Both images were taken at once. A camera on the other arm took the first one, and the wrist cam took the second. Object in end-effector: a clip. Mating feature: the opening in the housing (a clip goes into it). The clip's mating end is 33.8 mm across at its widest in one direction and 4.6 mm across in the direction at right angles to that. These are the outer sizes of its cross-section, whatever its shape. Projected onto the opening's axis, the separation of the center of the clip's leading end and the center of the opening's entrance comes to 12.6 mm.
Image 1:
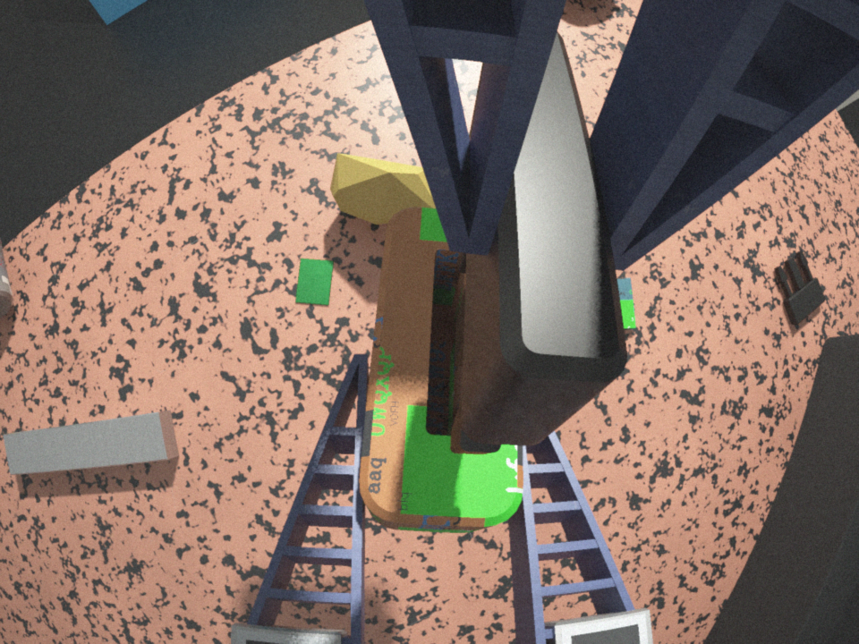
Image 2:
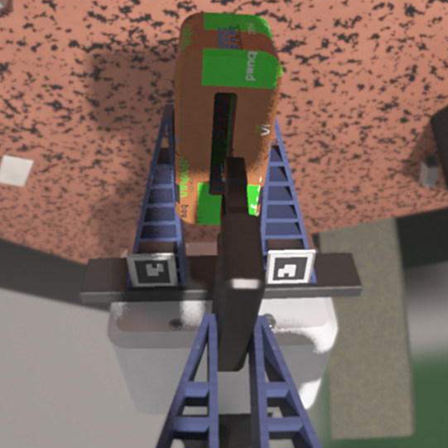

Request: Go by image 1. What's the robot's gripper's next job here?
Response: Move the clip 4.0 mm left and 6.9 mm to the far side. Then push it straight in.
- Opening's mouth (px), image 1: (447, 334)
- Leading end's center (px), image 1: (471, 346)
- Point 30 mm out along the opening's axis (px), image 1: (474, 222)
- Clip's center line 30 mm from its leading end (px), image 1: (522, 203)
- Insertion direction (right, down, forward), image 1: [-0.08, 0.45, 0.89]
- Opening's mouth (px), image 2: (221, 148)
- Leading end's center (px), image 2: (229, 202)
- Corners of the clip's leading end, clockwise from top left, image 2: (225, 156), (245, 157), (233, 241), (216, 240)
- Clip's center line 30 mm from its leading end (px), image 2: (233, 302)
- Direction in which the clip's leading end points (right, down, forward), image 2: [0.00, -0.81, 0.58]
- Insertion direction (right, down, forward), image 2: [0.00, -0.81, 0.58]
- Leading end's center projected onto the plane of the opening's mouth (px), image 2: (228, 170)
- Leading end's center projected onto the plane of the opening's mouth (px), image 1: (459, 377)
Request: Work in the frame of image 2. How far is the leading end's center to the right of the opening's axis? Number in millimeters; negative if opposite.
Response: 1.5
